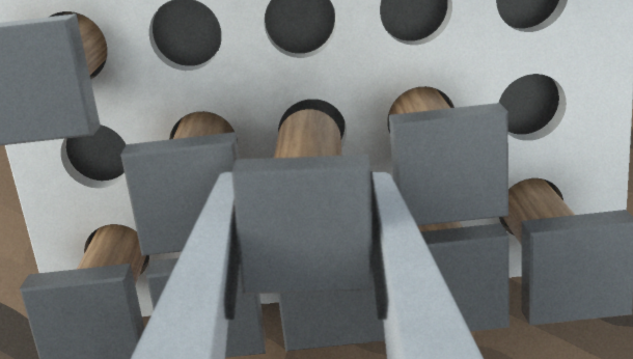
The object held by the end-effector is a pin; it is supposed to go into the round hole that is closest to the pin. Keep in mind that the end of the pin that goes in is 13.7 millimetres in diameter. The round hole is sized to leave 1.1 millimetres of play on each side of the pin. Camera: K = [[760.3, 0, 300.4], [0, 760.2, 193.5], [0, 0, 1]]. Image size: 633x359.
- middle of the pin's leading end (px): (309, 139)
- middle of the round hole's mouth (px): (312, 132)
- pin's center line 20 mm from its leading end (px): (307, 171)
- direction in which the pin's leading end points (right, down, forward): [0.03, -0.37, 0.93]
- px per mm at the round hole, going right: 4.3
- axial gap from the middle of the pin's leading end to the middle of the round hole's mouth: 10.9 mm
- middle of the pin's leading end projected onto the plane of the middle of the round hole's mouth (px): (307, 125)
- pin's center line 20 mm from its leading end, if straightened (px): (312, 172)
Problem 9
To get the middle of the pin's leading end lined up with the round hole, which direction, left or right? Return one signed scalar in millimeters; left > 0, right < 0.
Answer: -0.9
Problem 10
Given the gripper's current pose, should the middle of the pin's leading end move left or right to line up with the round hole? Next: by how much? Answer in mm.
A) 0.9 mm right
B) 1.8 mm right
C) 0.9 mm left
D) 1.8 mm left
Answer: A
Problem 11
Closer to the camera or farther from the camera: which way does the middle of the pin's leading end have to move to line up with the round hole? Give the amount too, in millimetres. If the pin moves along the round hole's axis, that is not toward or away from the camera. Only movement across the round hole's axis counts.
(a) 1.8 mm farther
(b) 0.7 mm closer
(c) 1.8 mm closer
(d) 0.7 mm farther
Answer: a
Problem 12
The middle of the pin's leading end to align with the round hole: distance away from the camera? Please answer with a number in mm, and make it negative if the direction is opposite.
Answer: +1.8
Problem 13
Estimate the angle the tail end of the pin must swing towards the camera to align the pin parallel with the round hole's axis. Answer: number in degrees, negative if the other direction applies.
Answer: -0.8
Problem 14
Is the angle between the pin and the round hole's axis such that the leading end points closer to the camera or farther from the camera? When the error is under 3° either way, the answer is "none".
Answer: none
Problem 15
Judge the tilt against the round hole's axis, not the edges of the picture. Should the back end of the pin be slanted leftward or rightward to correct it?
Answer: It should be slanted rightward.
